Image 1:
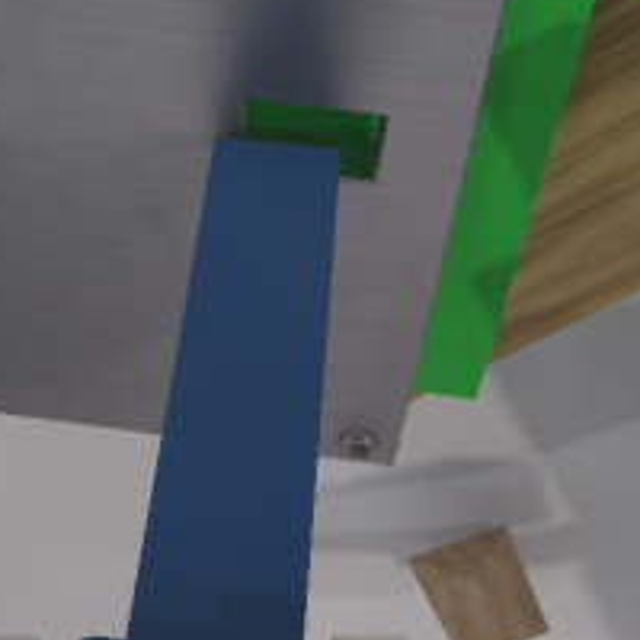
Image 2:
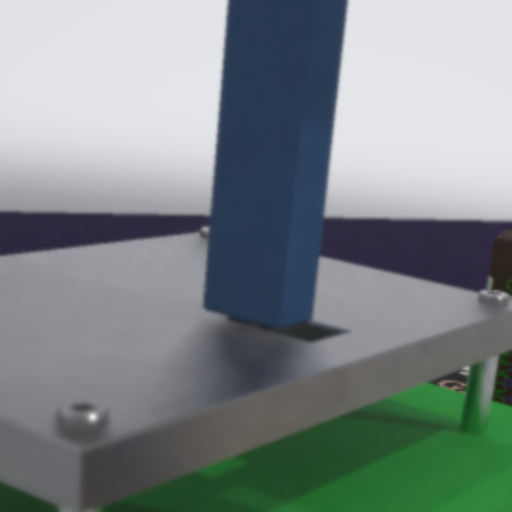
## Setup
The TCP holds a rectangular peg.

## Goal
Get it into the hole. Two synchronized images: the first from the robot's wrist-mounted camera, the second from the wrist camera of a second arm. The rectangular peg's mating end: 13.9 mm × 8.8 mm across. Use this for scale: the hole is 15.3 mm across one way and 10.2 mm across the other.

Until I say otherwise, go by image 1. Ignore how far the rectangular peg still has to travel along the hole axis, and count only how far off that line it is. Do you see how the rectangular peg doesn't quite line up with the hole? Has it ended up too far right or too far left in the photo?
It's ended up too far left.

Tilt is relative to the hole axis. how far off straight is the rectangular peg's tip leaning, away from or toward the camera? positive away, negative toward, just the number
+2°

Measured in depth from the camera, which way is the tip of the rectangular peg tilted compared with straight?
Away from the camera

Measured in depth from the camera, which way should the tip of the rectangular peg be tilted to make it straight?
Toward the camera

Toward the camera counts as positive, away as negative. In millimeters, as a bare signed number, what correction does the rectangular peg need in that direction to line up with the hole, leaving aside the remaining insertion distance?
3.5
